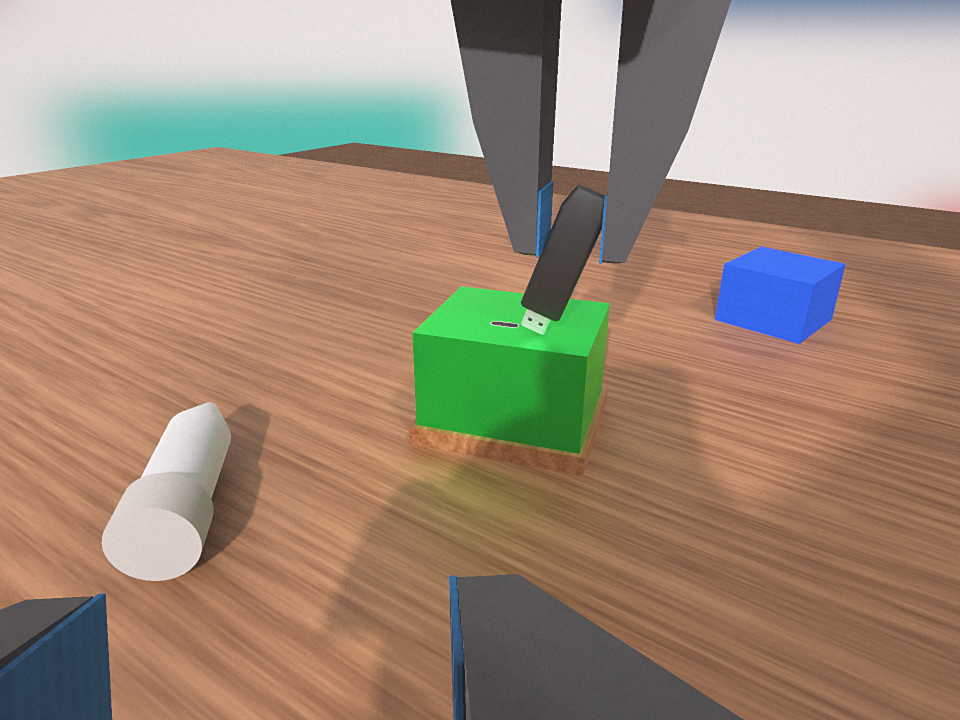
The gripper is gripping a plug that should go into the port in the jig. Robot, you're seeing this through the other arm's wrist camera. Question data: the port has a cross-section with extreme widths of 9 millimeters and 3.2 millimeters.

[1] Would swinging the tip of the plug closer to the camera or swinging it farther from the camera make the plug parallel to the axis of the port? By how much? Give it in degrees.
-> Closer, 6°
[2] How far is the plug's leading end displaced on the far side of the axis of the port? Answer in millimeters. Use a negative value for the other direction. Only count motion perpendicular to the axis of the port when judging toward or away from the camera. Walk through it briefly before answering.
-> Tip at (532, 329), port at (504, 324)
Gap along the axis ≈ 1.5 mm
Pushed straight in, it lands at (532, 333)
Its miss has a component of 8.1 px closer to the camera
Scale that way ≈ 1.21 px/mm
Offset = 8.1 / 1.21 = 6.7 mm
Answer: -6.7
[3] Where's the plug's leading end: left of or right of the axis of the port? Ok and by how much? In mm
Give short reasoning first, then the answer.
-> Tip at (532, 329), port at (504, 324)
Gap along the axis ≈ 1.5 mm
Pushed straight in, it lands at (532, 333)
Its miss has a component of 27.7 px right
Scale that way ≈ 3.1 px/mm
Offset = 27.7 / 3.1 = 8.9 mm
Answer: Right, 8.9 mm
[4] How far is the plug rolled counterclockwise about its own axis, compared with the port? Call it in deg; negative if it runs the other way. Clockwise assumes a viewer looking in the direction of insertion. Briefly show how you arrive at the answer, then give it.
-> Across its tip, its midline runs from (520, 323) to (544, 334)
Matched to the port, that would run from (520, 323) to (544, 334)
So it's rolled about 0°
Answer: 0
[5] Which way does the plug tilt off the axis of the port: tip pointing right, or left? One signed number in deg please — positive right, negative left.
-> -19
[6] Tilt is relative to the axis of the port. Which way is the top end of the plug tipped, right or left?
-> It's tipped right.
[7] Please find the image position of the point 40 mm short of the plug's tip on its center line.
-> (582, 214)
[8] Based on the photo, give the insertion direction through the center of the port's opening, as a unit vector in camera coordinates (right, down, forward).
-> [0.00, 0.90, 0.43]
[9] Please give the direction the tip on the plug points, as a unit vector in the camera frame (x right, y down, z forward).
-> [-0.32, 0.80, 0.51]
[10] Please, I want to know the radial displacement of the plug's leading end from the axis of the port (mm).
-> 11.2 mm
